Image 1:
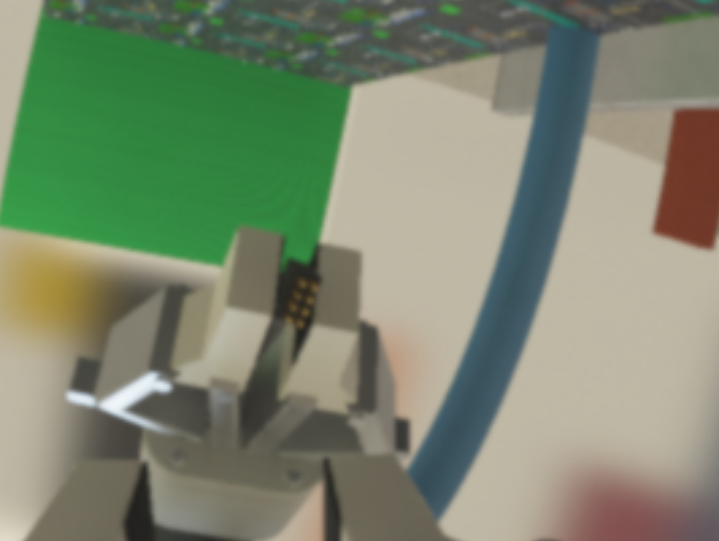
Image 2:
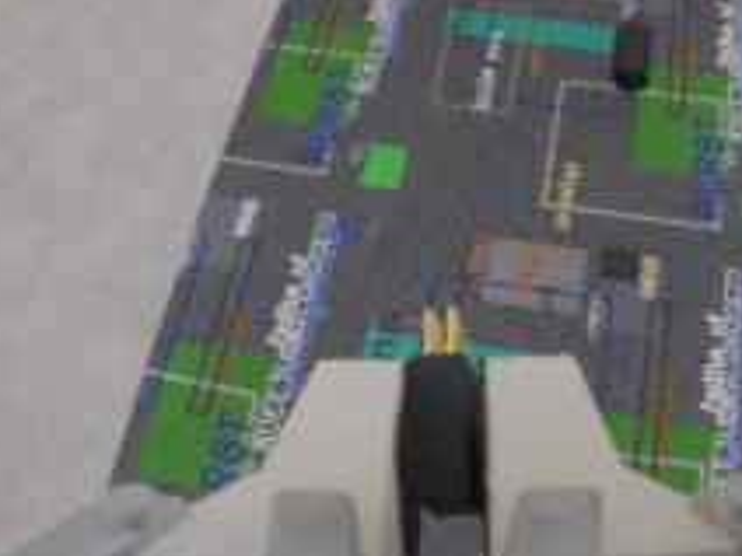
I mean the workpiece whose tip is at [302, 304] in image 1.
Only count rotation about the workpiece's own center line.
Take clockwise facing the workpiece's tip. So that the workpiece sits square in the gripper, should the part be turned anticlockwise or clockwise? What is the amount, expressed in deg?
anticlockwise, 8.7°

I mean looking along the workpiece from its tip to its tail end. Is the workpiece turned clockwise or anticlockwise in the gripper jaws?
clockwise
